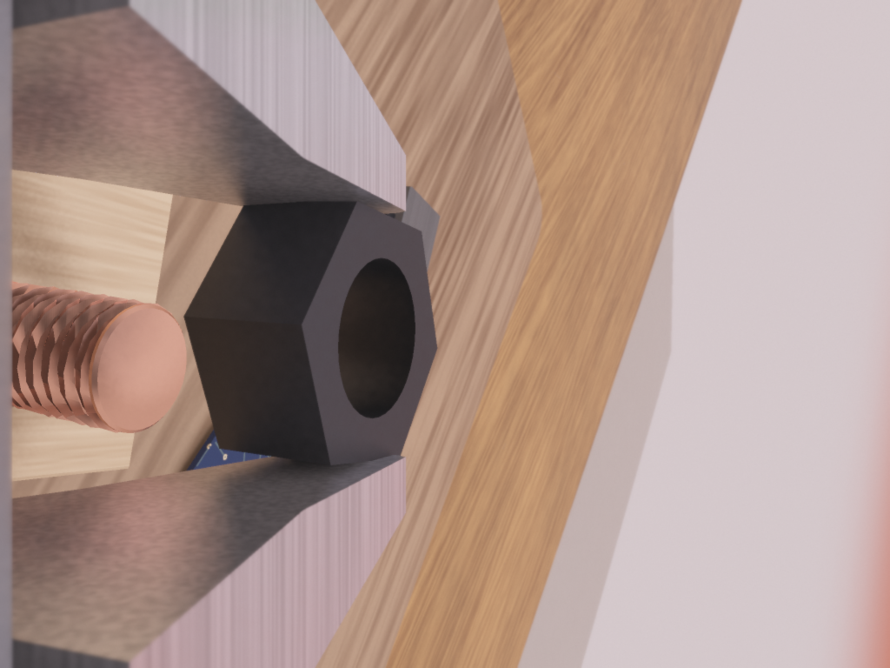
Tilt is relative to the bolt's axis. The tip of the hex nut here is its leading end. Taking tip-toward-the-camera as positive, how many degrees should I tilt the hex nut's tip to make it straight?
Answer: 2 degrees
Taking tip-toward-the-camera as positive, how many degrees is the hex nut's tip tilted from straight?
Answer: -2 degrees
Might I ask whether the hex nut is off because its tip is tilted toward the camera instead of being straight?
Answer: No
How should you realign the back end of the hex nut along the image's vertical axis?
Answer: Tilt it down
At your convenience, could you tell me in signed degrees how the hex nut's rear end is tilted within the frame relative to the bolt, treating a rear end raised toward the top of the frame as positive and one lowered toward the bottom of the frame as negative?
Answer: +4°
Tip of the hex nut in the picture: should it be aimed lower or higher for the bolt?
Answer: higher
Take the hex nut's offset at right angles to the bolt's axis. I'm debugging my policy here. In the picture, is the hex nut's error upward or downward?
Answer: Upward
